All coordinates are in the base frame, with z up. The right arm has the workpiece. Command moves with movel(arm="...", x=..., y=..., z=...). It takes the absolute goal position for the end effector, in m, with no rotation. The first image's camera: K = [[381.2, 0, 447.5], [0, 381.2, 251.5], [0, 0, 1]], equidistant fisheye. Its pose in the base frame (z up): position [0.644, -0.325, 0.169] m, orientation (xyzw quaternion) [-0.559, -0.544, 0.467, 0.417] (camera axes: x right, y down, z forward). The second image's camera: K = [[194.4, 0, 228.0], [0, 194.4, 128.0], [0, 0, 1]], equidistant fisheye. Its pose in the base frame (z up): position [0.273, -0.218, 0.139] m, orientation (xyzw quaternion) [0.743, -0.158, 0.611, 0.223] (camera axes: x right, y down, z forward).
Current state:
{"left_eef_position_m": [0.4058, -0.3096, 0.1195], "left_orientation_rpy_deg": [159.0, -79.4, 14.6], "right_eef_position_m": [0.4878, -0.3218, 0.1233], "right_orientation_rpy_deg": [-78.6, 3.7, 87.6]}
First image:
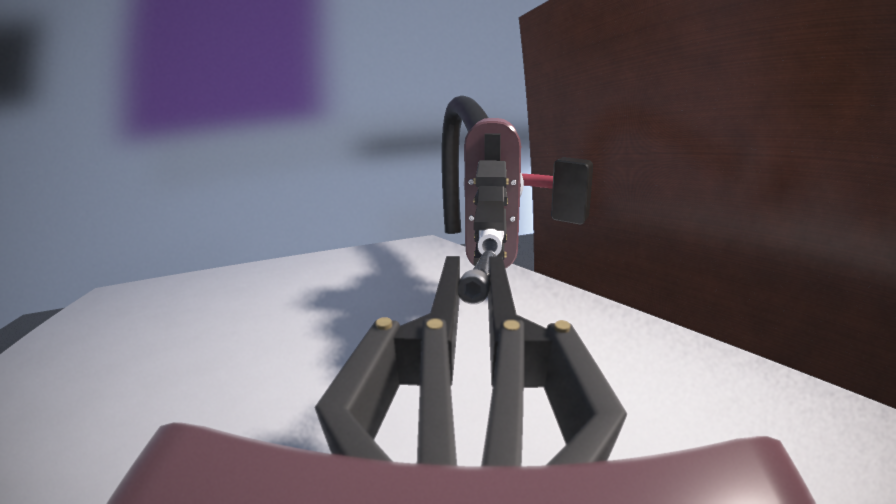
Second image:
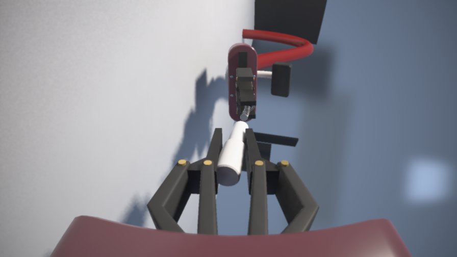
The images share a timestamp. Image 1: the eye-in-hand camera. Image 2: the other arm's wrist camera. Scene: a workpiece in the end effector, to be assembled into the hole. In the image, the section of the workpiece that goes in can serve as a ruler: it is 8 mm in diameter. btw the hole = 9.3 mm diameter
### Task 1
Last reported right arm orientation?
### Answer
[-78.6, 3.7, 87.6]
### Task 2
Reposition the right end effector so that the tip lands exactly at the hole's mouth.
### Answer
movel(arm="right", x=0.4617, y=-0.3193, z=0.1239)
